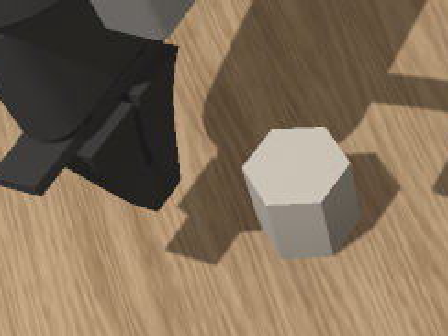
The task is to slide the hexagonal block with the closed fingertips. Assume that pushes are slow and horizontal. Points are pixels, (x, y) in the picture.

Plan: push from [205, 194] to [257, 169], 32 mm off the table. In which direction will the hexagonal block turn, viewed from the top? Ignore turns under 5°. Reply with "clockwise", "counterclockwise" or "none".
clockwise

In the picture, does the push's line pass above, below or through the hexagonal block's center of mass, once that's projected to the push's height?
Above it

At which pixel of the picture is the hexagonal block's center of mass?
[302, 193]

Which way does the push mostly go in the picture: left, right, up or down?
right
